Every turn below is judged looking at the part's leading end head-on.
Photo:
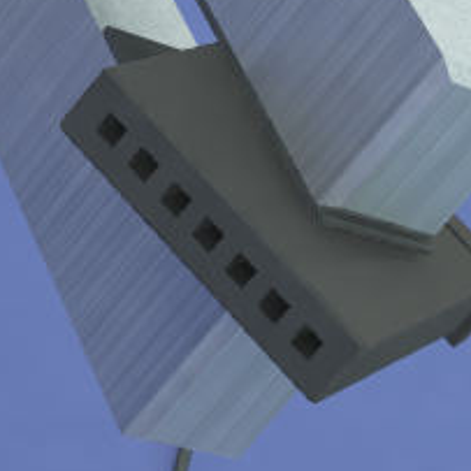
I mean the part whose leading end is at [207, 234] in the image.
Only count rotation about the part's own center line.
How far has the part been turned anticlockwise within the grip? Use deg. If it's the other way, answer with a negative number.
-1
